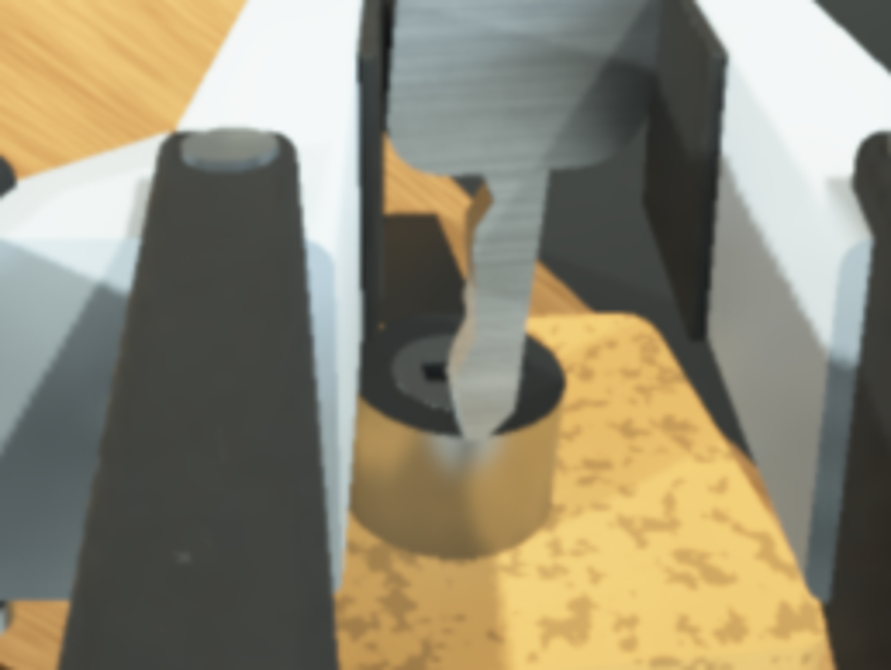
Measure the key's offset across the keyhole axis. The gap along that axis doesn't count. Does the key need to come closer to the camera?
No.

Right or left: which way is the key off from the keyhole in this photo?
It's off to the right.

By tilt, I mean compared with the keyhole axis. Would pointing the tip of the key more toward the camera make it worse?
No

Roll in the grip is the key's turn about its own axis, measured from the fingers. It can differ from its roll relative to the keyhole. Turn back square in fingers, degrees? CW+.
+14°

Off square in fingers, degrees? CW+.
-14°

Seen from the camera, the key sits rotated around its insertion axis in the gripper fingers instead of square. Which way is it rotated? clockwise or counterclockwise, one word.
counterclockwise
